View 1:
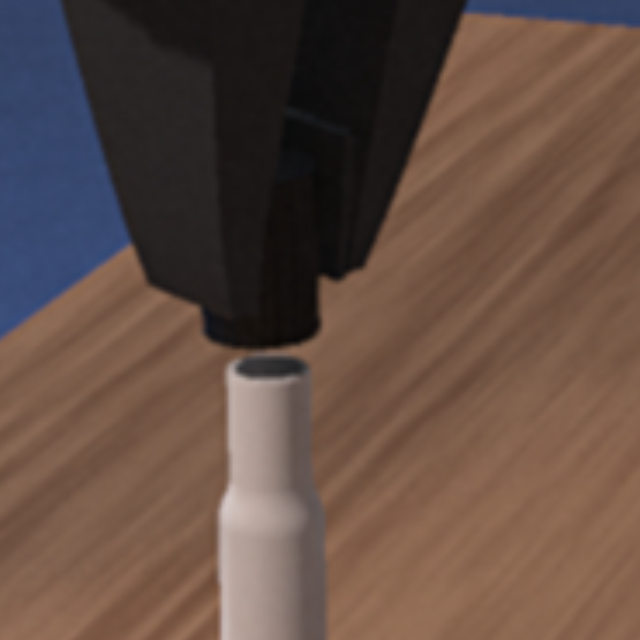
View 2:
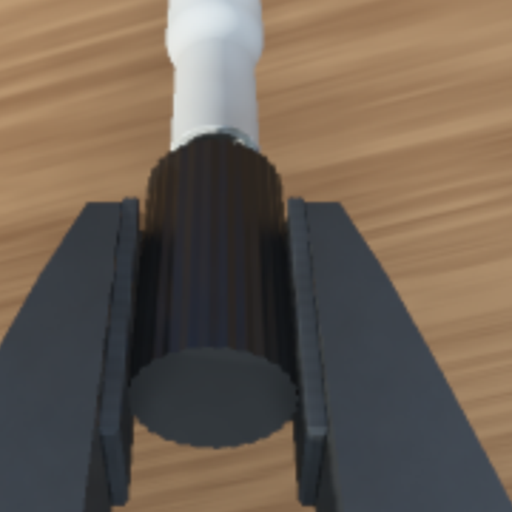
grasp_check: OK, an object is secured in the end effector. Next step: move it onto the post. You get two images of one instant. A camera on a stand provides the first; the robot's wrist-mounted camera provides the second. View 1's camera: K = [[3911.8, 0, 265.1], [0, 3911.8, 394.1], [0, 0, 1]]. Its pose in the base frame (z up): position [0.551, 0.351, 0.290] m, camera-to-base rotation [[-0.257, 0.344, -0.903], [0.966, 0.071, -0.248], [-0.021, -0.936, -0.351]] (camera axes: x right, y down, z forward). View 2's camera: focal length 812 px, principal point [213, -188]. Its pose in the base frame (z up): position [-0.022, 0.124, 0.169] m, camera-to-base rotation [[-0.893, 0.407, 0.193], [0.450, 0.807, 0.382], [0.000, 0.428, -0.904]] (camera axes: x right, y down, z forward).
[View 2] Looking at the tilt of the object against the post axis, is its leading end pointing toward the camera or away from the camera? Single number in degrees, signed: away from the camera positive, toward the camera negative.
0
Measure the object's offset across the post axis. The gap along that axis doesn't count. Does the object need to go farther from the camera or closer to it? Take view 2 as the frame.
Farther from the camera, by 1.2 mm.
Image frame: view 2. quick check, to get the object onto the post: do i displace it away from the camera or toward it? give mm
away from the camera, 1.2 mm
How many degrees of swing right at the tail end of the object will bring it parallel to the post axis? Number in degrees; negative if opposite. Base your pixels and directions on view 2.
1
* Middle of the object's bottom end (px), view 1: [261, 330]
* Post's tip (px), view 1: [268, 367]
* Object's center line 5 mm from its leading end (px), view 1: [260, 298]
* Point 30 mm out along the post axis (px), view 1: [264, 176]
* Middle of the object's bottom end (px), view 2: [214, 188]
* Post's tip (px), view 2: [215, 159]
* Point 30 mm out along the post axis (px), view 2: [215, 390]
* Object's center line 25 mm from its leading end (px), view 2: [212, 391]
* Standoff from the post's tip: 5.7 mm
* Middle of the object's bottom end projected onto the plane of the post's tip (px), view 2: [214, 153]
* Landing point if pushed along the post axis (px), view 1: [262, 366]
